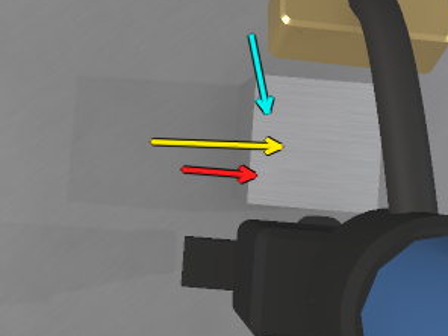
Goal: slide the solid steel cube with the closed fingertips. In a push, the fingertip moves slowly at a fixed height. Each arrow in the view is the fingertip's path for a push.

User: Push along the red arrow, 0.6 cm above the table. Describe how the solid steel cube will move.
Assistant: It slides, and turns counterclockwise by about 10° (seen from above).
